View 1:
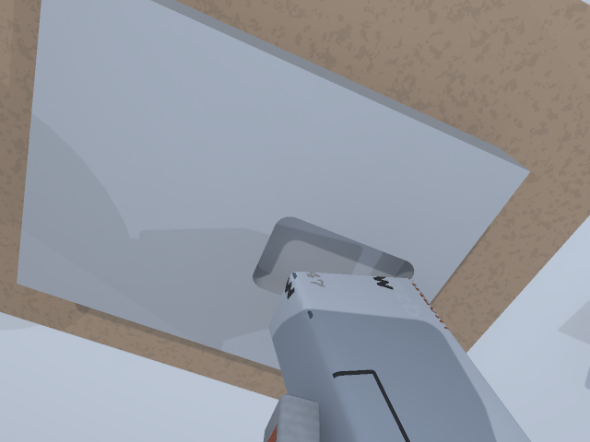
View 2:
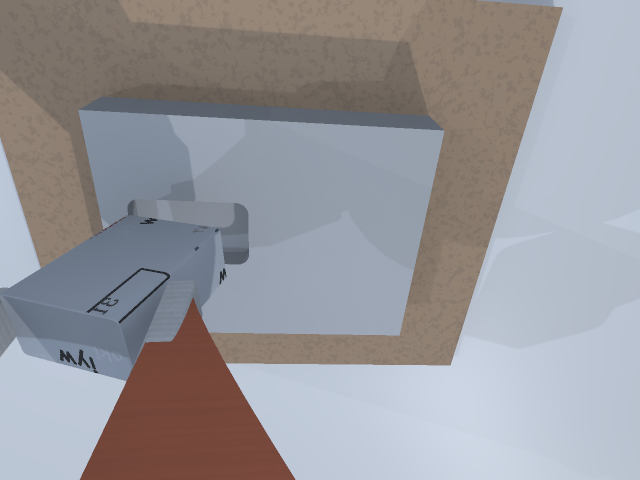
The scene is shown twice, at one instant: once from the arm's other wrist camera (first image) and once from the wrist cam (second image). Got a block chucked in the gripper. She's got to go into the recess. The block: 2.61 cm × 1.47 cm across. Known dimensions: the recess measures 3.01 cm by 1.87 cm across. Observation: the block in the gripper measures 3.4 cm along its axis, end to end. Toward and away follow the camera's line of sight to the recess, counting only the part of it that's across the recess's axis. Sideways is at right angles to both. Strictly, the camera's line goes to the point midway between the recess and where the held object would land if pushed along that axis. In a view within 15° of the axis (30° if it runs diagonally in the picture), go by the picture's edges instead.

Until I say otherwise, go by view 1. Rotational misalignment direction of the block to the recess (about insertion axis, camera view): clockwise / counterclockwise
counterclockwise
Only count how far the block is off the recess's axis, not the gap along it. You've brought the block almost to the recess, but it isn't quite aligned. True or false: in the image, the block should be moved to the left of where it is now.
True
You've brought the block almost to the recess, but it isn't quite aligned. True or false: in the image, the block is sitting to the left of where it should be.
False
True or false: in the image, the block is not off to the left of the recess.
True
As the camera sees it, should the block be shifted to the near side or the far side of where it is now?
the near side
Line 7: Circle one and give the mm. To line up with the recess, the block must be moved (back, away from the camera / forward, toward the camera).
Forward, toward the camera, 1.2 mm
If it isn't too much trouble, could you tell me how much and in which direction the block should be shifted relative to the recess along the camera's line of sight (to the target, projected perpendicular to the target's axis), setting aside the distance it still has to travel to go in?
1.2 mm toward the camera
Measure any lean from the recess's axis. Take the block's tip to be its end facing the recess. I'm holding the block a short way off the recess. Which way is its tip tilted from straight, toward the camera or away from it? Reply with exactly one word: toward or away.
toward
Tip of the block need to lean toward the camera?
No
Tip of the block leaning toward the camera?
Yes
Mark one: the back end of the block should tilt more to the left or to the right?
left
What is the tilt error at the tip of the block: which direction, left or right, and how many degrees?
Left, 18°
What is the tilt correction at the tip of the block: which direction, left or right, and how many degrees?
Right, 18°
